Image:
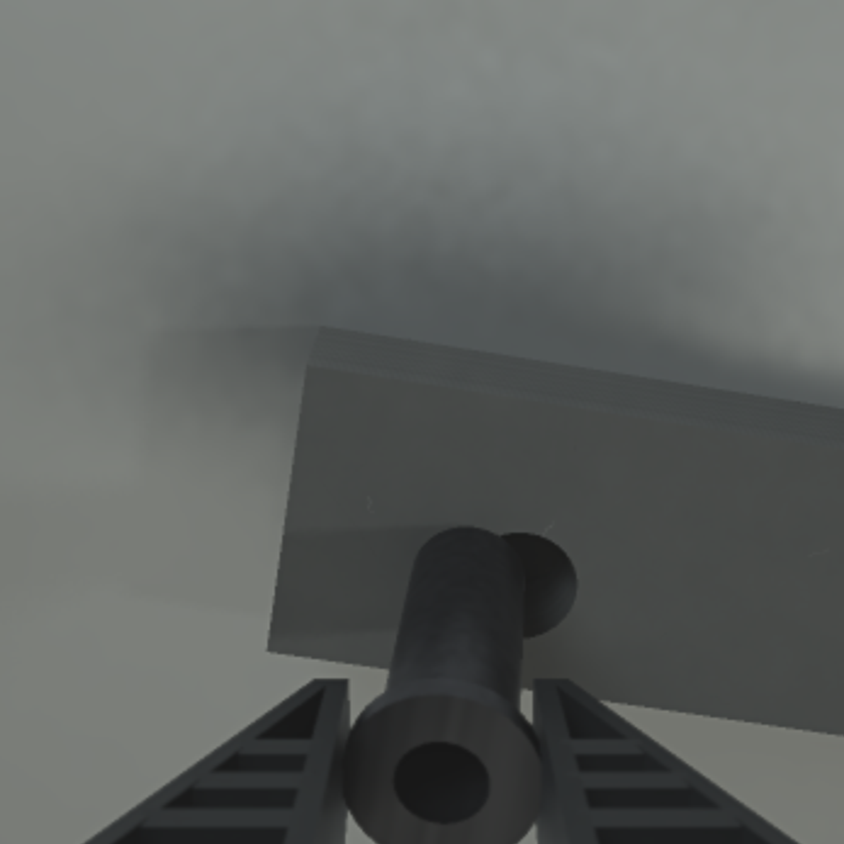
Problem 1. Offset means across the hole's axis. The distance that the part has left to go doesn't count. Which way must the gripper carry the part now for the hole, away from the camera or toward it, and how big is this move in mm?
Away from the camera, 1.6 mm.
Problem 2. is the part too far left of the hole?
yes
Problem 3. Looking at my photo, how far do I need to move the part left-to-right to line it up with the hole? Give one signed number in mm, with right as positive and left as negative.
+4.6 mm
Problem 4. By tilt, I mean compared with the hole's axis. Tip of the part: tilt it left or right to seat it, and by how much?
Left by 5°
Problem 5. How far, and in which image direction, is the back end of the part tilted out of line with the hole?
5° to the left
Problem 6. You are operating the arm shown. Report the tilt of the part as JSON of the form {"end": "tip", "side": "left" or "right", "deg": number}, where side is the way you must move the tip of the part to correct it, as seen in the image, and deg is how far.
{"end": "tip", "side": "left", "deg": 5}
